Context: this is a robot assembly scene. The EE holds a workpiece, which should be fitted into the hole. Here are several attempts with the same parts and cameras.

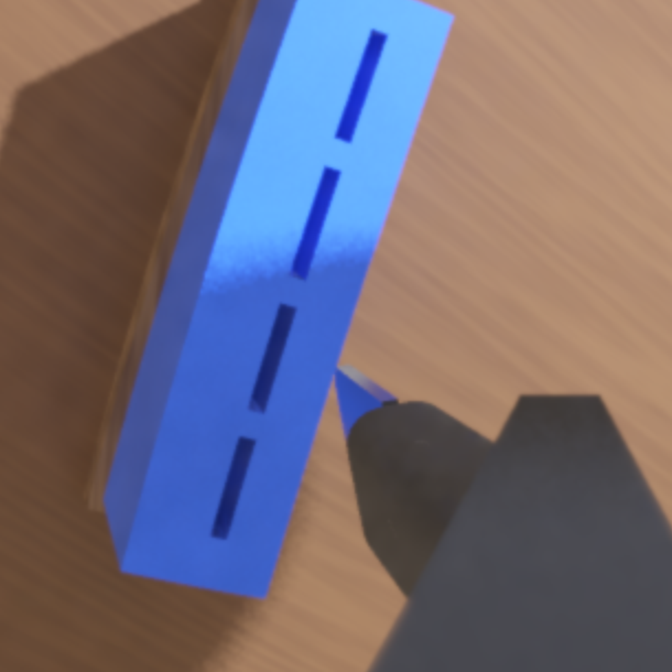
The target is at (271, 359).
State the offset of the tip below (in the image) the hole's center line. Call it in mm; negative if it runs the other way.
1.1
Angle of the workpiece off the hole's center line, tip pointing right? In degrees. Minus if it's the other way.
6
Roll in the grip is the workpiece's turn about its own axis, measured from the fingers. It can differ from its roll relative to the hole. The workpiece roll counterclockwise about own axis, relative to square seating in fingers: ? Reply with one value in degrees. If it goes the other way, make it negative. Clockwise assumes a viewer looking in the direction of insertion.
2
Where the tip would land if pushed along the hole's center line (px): (293, 363)

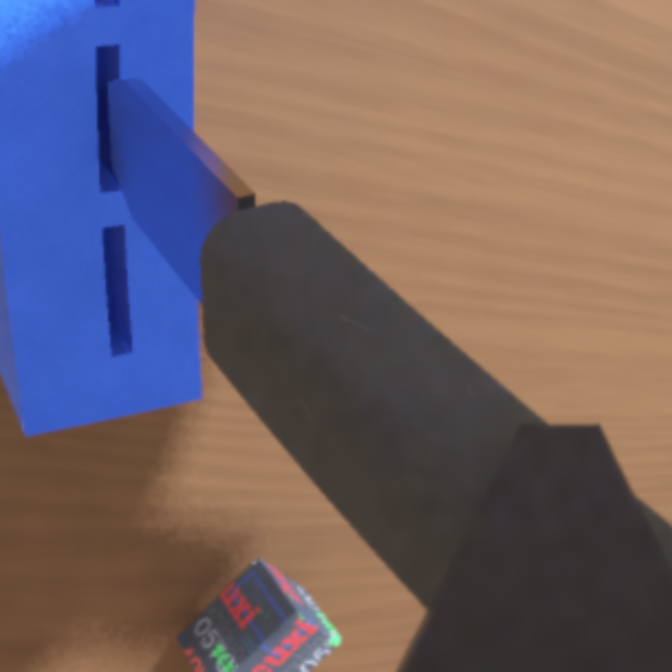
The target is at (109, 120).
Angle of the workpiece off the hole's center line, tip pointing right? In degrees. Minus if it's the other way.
-4
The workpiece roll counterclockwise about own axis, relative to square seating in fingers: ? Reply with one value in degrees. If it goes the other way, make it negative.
1
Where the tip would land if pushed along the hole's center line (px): (110, 120)

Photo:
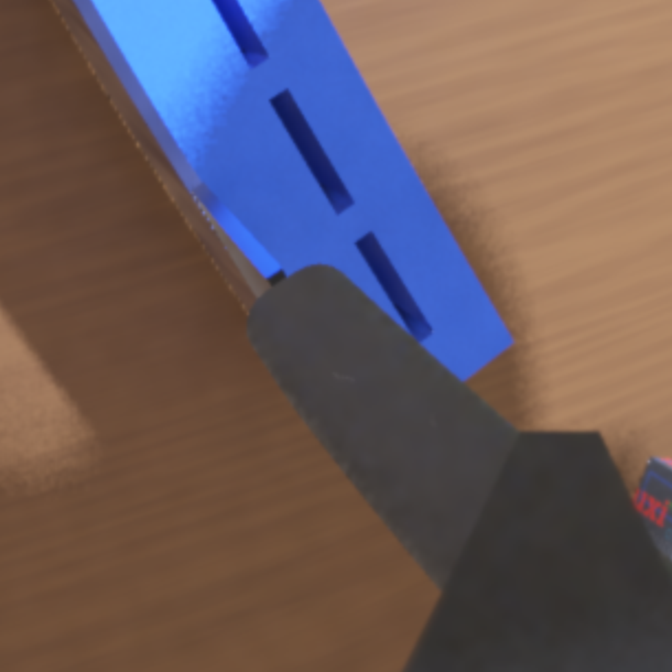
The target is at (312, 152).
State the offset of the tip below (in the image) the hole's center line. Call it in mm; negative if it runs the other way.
8.2
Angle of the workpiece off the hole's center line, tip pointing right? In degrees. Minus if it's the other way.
-2
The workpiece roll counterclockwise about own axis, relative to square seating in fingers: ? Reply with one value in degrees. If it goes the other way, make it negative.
24
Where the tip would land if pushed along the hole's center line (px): (212, 221)

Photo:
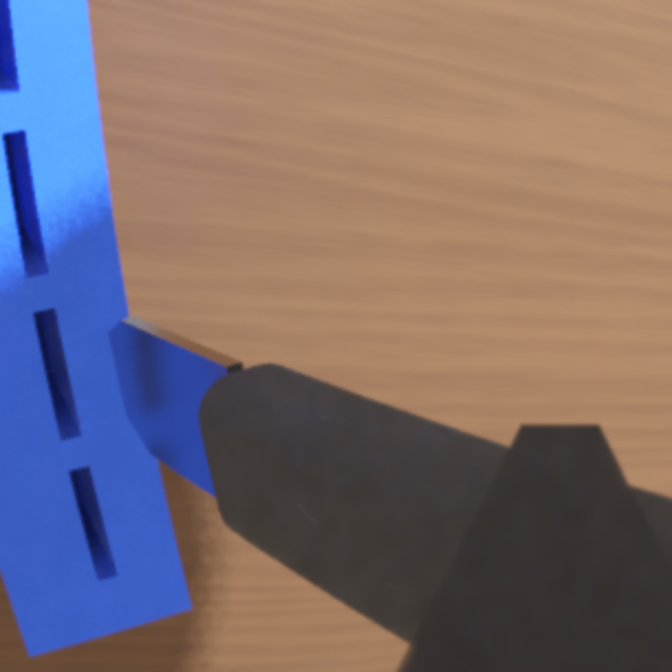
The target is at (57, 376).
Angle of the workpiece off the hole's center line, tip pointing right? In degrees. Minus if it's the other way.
-11
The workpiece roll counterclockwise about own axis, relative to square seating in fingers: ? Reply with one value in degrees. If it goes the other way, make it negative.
-1
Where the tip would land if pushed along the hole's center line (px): (112, 361)

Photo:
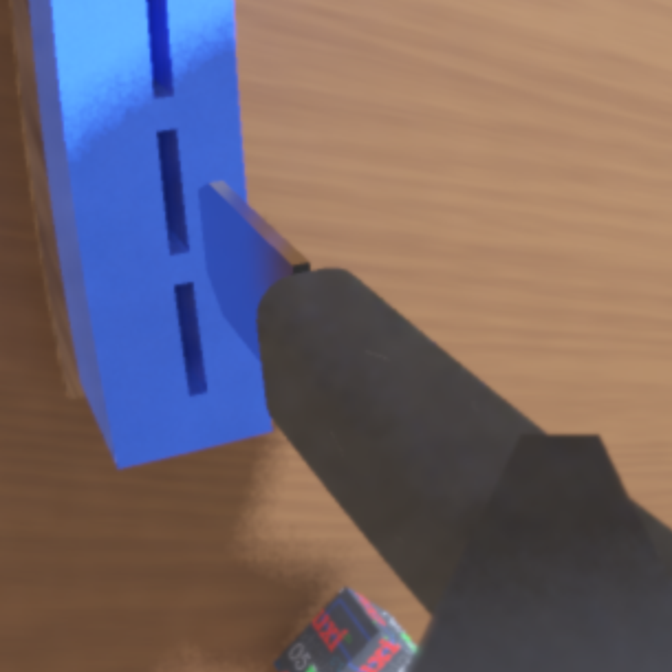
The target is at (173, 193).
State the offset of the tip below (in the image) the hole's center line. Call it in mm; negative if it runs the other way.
0.0
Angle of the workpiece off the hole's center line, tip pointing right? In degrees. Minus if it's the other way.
0
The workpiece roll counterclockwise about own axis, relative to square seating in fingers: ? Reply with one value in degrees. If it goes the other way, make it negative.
0
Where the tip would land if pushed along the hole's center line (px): (173, 193)

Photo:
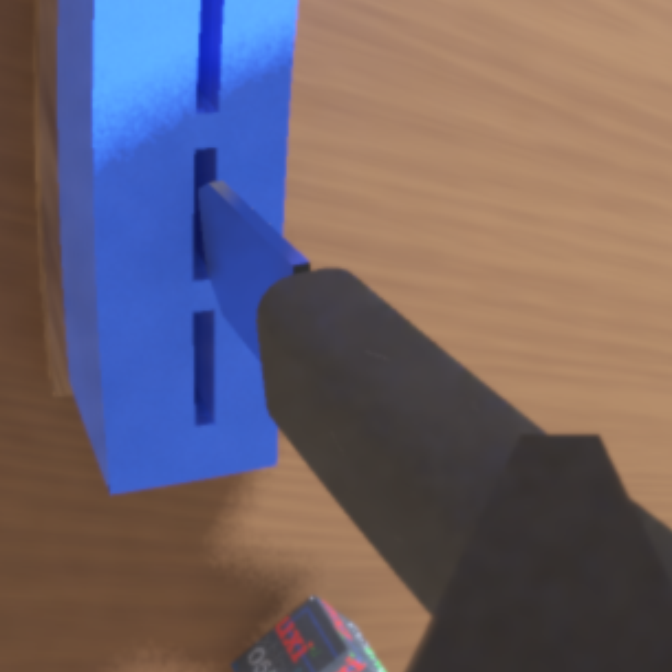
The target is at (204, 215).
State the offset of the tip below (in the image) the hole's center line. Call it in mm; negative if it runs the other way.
1.7
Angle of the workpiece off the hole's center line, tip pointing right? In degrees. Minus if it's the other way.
-1
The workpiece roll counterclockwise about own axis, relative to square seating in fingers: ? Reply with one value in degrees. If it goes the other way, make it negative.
0
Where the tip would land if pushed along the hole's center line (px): (203, 227)

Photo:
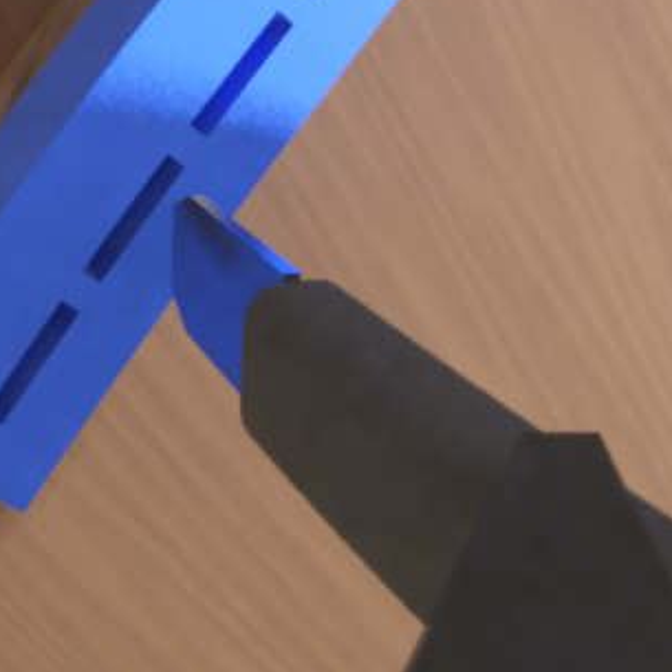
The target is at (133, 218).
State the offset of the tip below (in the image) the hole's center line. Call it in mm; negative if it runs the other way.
4.2
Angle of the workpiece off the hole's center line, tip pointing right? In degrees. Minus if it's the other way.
-1
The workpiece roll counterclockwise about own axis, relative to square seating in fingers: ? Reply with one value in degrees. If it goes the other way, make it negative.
-9
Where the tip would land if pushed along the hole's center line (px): (171, 242)

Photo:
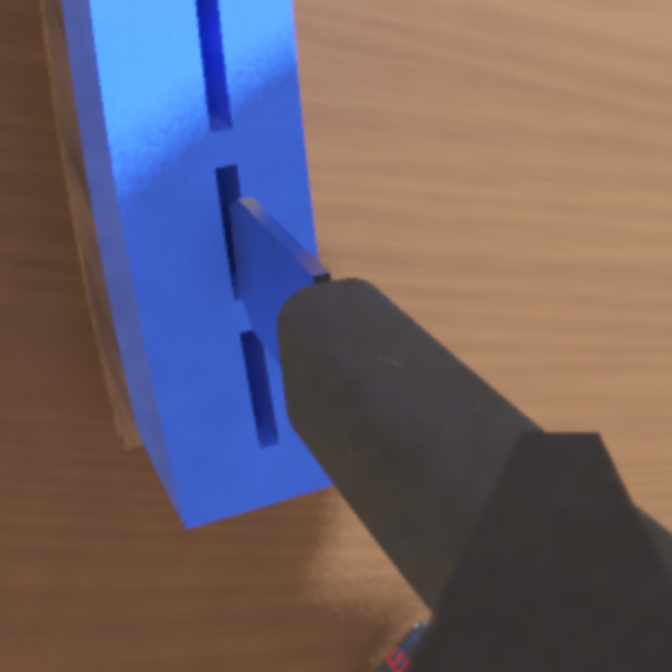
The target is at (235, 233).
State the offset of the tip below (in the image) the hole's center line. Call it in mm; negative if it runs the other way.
1.7
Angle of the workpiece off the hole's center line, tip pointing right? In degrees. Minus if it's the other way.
2
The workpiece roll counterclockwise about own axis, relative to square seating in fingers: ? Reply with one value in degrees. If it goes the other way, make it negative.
0
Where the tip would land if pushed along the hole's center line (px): (236, 245)
